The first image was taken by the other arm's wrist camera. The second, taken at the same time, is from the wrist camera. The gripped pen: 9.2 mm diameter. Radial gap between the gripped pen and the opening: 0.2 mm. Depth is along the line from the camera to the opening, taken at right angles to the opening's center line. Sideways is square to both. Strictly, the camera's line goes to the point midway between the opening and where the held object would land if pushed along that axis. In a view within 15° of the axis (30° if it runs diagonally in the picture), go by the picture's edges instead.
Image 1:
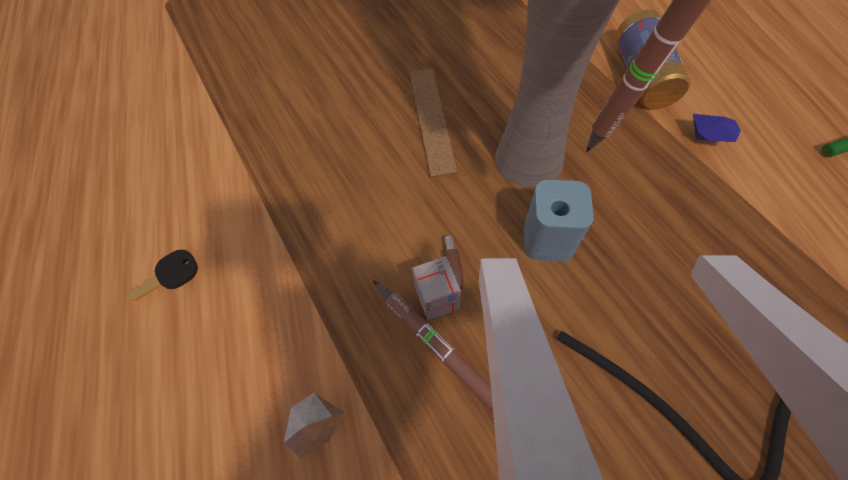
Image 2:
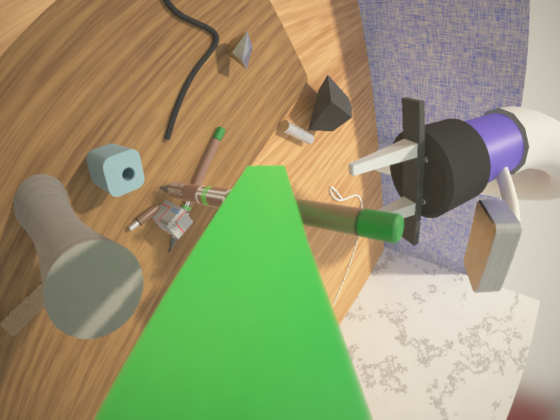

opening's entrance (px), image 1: (560, 207)
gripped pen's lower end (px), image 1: (587, 151)
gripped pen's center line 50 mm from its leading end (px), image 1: (646, 64)
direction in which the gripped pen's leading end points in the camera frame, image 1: [-0.08, 0.41, 0.91]
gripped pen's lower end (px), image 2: (160, 187)
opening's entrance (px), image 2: (128, 174)
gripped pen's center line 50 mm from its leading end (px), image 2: (212, 196)
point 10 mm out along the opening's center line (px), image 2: (134, 177)
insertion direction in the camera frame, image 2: [-0.77, -0.27, 0.58]
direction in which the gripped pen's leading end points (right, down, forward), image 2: [-0.78, -0.14, 0.61]
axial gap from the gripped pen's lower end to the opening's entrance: 48.4 mm
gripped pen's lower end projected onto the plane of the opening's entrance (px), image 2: (128, 173)
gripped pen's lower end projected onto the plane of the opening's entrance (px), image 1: (562, 207)

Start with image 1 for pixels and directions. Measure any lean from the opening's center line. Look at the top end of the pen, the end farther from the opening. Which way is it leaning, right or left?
Right

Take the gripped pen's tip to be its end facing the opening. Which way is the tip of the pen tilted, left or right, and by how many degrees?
Left, 8 degrees

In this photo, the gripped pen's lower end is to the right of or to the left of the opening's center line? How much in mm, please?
right, 1.0 mm

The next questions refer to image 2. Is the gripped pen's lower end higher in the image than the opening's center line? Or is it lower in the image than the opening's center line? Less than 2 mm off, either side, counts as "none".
none
